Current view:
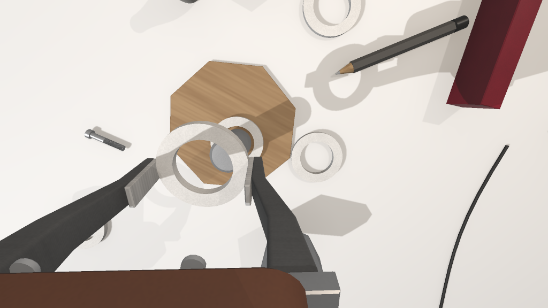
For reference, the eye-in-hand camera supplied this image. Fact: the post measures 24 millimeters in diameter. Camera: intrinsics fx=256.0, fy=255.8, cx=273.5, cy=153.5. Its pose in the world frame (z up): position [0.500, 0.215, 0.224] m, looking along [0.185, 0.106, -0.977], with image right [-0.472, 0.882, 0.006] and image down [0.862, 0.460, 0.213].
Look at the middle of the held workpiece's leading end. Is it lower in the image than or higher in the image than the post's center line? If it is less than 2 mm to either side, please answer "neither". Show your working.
Leading end at (205,163), post at (226,156)
Gap along the axis ≈ 39.6 mm
Pushed straight on, it lands at (220,148)
Its miss has a component of 7.5 px toward the top of the picture
Scale that way ≈ 1.48 px/mm
Offset = 7.5 / 1.48 = 5.1 mm
Final answer: Higher

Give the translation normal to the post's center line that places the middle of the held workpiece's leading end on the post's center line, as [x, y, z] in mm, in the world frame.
[2.6, 5.8, 0.0]

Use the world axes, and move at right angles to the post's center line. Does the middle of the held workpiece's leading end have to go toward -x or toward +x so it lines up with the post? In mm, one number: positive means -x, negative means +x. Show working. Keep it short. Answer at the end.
Move to the right ≈ 3.9 mm, along [-0.47, 0.88, 0.00]
Move toward the bottom of the picture ≈ 5.0 mm, along [0.88, 0.47, 0.00]
x: 3.9 × -0.47 + 5.0 × 0.88 = 2.6 mm
Final answer: -2.6

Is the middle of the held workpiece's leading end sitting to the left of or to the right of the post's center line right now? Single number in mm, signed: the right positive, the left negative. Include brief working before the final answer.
Leading end at (205,163), post at (226,156)
Gap along the axis ≈ 39.6 mm
Pushed straight on, it lands at (220,148)
Its miss has a component of 5.9 px to the left
Scale that way ≈ 1.51 px/mm
Offset = 5.9 / 1.51 = 3.9 mm
Final answer: -3.9

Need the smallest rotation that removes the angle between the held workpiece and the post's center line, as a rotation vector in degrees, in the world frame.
[6, -9, 0]

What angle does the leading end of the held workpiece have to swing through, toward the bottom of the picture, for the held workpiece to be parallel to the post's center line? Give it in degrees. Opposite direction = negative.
10

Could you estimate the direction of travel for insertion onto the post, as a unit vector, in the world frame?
[0.00, 0.00, -1.00]
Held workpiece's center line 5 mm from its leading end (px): (203,167)
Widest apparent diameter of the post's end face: 30 px
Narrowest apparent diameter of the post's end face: 29 px
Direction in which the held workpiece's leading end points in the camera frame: [-0.02, -0.39, 0.92]
